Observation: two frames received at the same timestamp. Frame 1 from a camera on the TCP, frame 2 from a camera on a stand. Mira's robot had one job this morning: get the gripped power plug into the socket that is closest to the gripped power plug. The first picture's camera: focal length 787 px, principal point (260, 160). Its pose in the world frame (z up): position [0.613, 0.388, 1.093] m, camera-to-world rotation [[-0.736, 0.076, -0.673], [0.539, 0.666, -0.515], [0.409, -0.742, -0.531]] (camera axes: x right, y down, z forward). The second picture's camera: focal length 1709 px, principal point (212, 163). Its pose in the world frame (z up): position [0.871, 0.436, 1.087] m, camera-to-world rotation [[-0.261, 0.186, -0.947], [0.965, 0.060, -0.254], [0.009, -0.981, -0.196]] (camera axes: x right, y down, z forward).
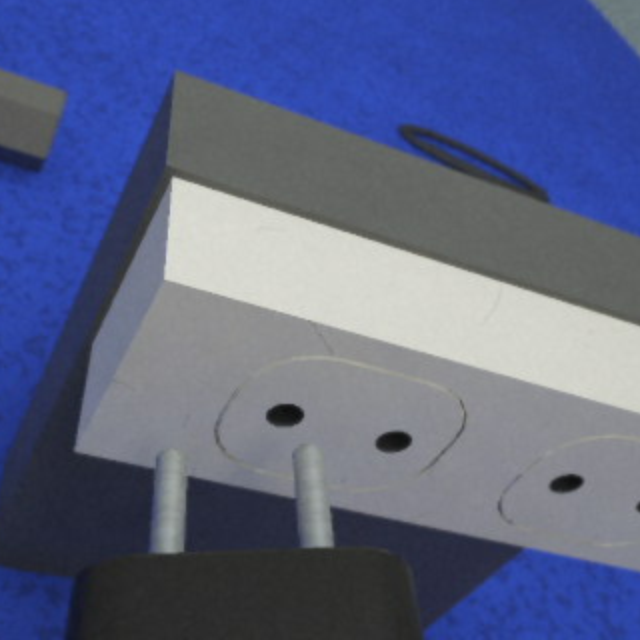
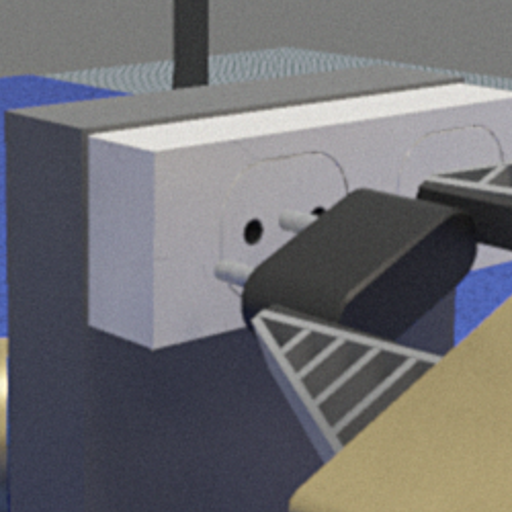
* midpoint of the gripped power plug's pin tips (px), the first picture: (240, 453)
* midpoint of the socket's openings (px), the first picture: (340, 429)
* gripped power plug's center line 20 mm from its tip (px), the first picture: (243, 602)
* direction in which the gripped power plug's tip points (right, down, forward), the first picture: [-0.04, -0.60, 0.80]
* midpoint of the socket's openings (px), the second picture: (286, 225)
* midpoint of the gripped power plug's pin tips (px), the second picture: (252, 243)
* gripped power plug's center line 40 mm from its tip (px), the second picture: (398, 284)
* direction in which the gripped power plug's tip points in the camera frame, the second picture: [-0.66, -0.15, 0.74]
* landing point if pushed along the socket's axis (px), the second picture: (225, 236)
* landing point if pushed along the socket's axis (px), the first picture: (238, 403)
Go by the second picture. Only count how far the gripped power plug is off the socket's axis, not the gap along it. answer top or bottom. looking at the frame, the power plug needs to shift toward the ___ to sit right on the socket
top
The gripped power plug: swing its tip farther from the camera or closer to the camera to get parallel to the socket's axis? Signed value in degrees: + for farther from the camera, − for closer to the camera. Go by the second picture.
0
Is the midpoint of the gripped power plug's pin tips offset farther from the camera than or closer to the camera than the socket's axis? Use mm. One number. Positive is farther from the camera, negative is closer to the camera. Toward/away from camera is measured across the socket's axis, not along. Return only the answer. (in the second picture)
-16.3
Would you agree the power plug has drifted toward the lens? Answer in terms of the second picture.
Yes
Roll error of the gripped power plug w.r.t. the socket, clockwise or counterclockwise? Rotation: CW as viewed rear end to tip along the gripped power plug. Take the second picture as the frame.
counterclockwise
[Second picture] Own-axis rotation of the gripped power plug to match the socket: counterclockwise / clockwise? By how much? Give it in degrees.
clockwise, 24°
